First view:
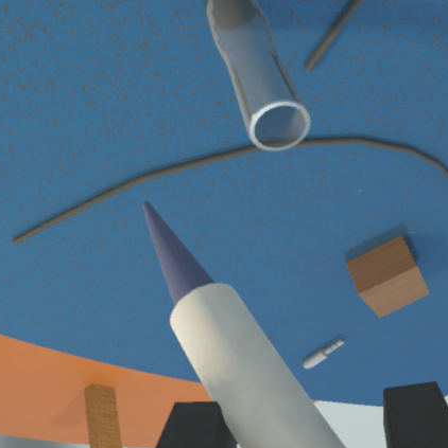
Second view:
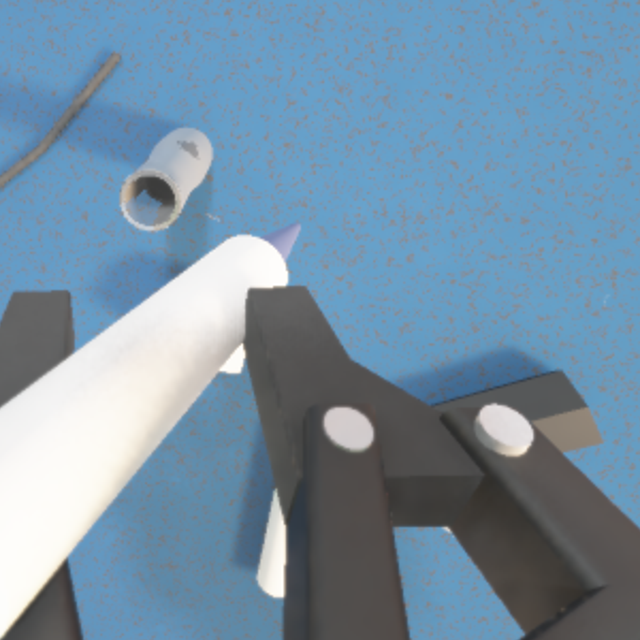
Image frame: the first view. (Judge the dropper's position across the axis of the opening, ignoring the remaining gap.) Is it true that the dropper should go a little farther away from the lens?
No

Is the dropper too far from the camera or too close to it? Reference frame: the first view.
Too far from the camera, by 3.3 mm.

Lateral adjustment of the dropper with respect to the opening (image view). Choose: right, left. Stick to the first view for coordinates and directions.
Right

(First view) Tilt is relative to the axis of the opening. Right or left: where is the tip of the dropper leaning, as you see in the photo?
left

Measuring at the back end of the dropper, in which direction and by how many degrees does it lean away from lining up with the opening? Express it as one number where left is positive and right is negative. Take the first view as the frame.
-17.7°

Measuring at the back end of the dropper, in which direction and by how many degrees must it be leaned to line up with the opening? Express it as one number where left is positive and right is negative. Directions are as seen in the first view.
+17.7°

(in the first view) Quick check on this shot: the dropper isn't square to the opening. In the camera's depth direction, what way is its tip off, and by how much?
Away from the camera, 3.4°
